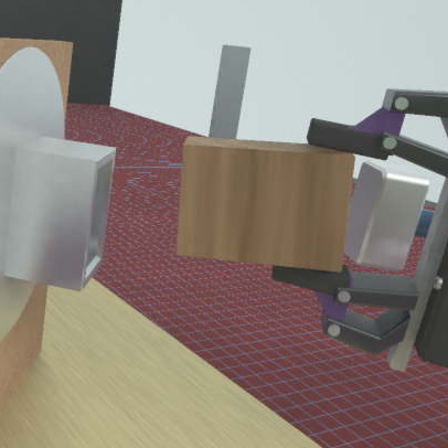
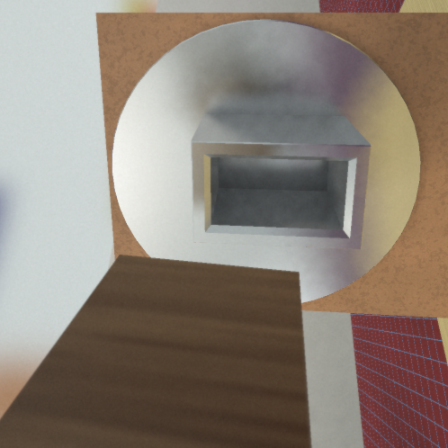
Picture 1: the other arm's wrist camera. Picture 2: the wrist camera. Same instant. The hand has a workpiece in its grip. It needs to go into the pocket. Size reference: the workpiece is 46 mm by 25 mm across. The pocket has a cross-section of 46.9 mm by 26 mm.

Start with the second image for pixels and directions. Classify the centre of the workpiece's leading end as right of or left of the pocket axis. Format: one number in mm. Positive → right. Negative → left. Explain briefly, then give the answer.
Leading end at [206, 305], pocket at [277, 196]
Gap along the axis ≈ 36.7 mm
Pushed straight in, it lands at [219, 226]
Its miss has a component of 57.9 px left
Scale that way ≈ 2.86 px/mm
Offset = 57.9 / 2.86 = 20.2 mm
=> -20.2
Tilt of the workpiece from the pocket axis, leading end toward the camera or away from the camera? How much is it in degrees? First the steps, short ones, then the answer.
If it were straight, the workpiece would be seen about 42° from end-on
It's seen about 41° from end-on
Its tail end leans 42 - 41 = 1° toward the camera, so its leading end points away from the camera
=> away, 1°
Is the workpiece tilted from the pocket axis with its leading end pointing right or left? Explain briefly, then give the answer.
Leading end at [206, 305]
30 mm back along its center line: [173, 426]
If it were straight, that would be at [186, 432]
The difference has a component of 13.0 px left
At about 5.53 px/mm, that's 13.0 / 5.53 = 2.4 mm
Its tail end leans asin(2.4 / 30) = 5° that way, so its leading end points right
=> right
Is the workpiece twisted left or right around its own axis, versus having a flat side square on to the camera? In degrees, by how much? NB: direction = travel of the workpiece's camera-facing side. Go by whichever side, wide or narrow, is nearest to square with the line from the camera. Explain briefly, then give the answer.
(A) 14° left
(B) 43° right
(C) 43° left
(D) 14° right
Across its leading end, its midline runs from [122, 295] to [297, 315]
Square to the camera, that would run from [123, 278] to [293, 334]
So it's rolled about 14° left
=> A
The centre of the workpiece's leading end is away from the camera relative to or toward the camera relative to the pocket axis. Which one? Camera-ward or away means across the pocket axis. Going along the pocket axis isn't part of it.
away
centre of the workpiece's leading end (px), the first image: [181, 193]
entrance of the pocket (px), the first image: [99, 216]
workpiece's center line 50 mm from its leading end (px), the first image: [306, 204]
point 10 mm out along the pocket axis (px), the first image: [120, 220]
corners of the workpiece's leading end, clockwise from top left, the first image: [187, 136], [180, 237], [175, 254], [183, 144]
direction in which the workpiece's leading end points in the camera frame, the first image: [-0.97, -0.08, 0.22]
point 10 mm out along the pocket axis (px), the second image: [279, 211]
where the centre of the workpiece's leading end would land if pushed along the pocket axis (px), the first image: [98, 179]
